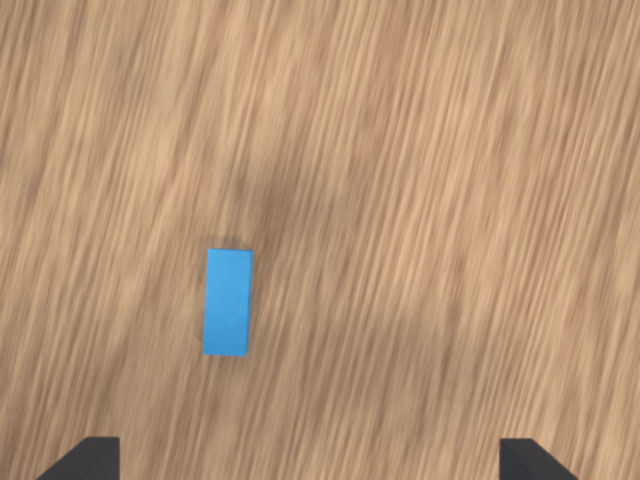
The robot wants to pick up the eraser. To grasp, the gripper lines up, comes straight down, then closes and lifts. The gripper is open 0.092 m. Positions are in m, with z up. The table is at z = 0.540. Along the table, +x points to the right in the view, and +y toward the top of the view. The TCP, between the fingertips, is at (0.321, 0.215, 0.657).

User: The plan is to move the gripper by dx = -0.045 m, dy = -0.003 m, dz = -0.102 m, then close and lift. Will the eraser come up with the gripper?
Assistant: No.

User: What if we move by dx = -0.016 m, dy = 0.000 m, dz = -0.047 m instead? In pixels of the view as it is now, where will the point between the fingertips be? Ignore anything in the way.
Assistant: (266, 394)

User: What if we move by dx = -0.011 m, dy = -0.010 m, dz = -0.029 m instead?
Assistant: (275, 448)

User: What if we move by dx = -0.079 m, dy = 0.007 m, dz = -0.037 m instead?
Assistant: (66, 384)

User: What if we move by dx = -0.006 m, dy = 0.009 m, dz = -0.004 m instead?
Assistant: (286, 421)

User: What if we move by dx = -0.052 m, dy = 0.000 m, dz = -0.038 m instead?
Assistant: (151, 405)

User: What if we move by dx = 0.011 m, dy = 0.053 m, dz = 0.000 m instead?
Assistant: (356, 248)

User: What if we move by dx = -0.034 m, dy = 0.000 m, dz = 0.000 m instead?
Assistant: (171, 467)
